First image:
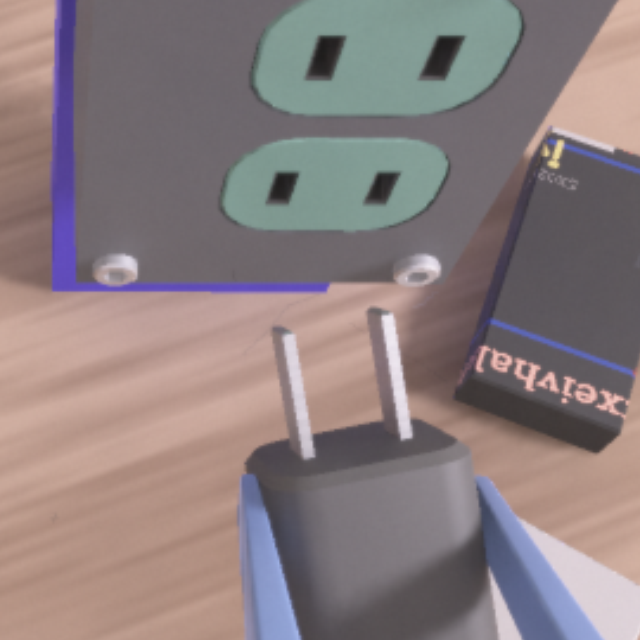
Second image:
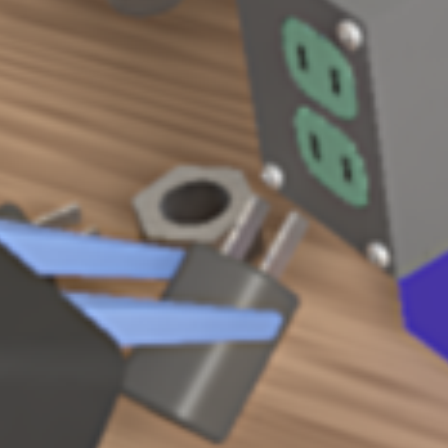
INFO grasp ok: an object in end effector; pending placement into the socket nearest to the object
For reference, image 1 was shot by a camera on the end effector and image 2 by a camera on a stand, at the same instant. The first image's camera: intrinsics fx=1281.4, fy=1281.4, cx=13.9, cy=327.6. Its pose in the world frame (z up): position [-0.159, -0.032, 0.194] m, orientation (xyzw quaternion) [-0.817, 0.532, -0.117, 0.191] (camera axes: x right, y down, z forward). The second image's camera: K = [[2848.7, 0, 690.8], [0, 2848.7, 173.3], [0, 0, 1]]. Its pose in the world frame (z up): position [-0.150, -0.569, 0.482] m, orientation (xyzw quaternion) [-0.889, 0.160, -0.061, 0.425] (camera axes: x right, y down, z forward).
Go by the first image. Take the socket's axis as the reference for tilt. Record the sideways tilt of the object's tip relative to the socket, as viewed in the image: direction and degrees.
Left, 3°
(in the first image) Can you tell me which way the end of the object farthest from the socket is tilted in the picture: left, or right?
Right
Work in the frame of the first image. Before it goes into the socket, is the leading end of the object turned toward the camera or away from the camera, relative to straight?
toward
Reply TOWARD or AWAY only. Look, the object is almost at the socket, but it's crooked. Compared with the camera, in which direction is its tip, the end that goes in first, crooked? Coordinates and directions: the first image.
TOWARD
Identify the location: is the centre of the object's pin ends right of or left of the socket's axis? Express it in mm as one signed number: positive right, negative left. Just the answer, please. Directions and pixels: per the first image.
-2.0
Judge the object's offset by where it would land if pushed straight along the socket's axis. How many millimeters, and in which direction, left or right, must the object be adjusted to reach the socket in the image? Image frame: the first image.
2.0 mm, right
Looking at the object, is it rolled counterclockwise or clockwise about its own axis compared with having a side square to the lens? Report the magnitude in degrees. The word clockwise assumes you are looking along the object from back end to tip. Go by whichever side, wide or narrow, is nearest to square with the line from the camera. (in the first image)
15 degrees clockwise
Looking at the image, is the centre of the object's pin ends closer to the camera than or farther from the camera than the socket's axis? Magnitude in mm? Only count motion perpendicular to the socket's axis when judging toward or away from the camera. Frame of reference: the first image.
6.4 mm farther
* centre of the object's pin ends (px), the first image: (330, 318)
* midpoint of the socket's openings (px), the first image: (331, 188)
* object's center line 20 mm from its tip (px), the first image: (354, 469)
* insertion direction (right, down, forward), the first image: [0.01, -0.90, 0.44]
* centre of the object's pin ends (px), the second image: (282, 207)
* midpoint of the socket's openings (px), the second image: (330, 157)
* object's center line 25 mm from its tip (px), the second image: (231, 299)
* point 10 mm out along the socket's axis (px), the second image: (297, 176)
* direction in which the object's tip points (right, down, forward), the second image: [0.45, -0.87, 0.20]
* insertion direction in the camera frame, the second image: [0.73, -0.45, 0.52]
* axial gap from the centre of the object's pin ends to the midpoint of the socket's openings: 15.4 mm
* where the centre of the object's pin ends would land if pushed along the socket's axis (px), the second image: (333, 179)
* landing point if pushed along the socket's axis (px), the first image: (319, 215)
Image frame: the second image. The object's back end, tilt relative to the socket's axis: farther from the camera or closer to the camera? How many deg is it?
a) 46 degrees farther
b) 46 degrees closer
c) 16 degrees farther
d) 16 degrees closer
c
